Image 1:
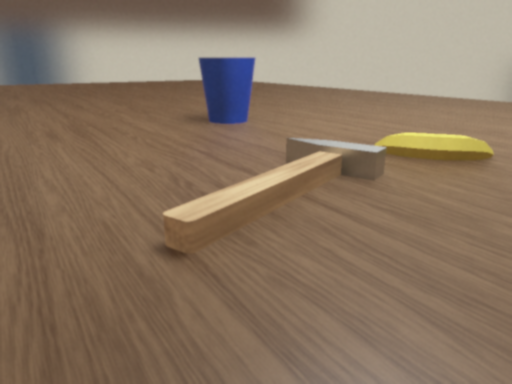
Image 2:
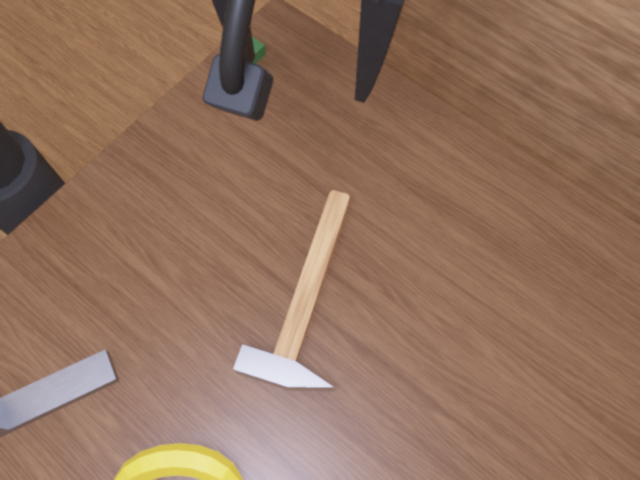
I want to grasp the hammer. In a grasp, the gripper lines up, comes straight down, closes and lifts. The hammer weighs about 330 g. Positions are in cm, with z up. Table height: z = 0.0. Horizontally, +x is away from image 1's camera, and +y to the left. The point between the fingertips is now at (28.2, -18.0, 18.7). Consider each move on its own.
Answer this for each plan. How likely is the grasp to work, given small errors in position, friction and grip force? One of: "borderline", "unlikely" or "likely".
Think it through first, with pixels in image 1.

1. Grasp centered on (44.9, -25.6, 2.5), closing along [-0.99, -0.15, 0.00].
Open fingertips: (314, 133) and (347, 153)
Their height above the table: 2.5 cm
Way in: clear.
Between the pads: nothing. They close 0.2 cm short of it.
Answer: unlikely

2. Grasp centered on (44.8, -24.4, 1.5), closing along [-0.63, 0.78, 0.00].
Open fingertips: (277, 162) and (347, 147)
Their height above the table: 1.5 cm
Way in: clear.
The fingers overlap it by 0.8 cm from their tips.
Width at the pads: 2.7 cm
Once gripped, the pads press on it about 10° from head-on.
Weight: about 330 g
Center of mass: (333, 160), 1.3 cm horizontally from the middle of where it's gripped
The pads can hold that.
Answer: likely
